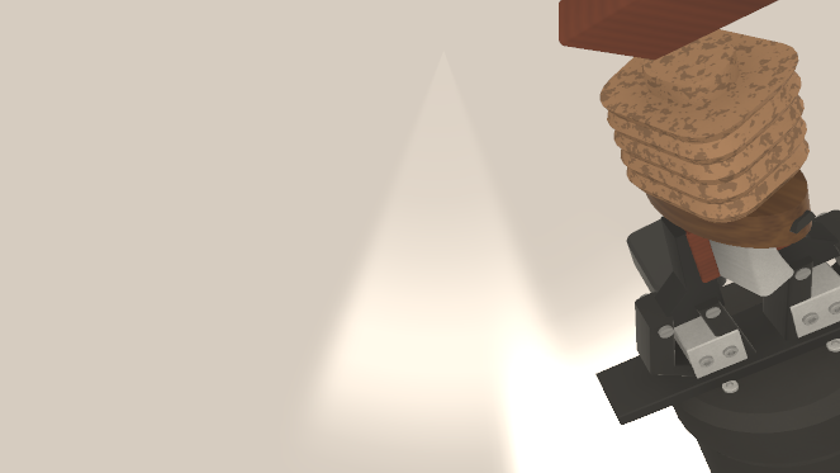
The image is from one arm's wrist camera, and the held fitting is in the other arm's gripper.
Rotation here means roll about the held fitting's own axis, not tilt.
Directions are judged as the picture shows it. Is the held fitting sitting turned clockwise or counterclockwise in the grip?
counterclockwise
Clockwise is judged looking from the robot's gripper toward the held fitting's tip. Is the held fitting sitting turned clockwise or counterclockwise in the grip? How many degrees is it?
clockwise, 23°
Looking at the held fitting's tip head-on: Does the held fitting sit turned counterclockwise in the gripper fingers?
yes
